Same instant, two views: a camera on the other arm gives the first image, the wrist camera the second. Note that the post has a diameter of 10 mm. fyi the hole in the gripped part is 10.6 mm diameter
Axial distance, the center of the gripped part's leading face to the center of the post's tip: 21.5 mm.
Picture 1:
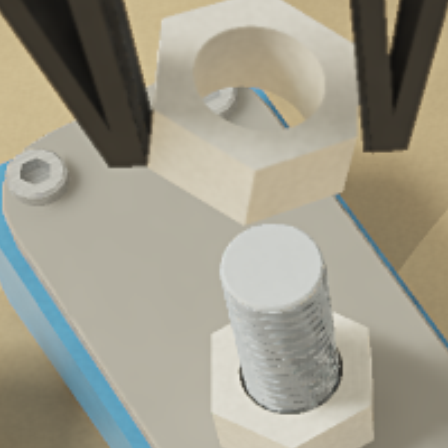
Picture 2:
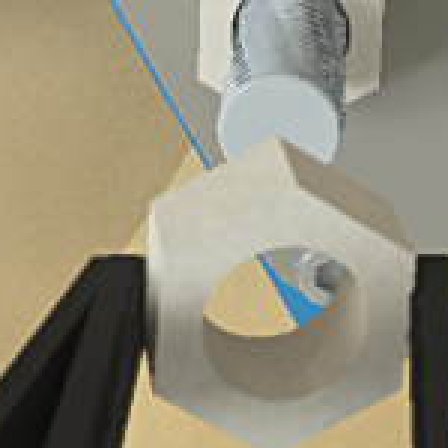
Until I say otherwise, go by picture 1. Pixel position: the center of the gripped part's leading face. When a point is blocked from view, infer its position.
(249, 137)

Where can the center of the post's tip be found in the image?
(272, 265)

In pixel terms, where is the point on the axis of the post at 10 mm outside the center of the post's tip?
(262, 209)

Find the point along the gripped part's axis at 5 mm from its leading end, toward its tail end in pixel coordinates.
(255, 102)

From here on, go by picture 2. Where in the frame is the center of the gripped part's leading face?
(265, 263)

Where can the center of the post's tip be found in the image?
(280, 133)

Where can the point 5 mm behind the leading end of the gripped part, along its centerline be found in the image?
(276, 298)

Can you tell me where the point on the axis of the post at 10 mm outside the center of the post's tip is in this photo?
(273, 189)

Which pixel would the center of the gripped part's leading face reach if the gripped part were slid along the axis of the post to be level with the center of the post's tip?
(279, 133)

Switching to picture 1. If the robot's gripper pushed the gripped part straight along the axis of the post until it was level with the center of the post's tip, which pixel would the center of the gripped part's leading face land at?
(272, 265)

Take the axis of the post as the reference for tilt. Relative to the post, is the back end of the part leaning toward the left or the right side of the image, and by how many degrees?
Toward the right side, 11 degrees

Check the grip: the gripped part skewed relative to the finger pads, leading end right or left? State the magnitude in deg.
11° left

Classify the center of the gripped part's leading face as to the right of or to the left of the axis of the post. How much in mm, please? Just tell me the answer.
0.0 mm
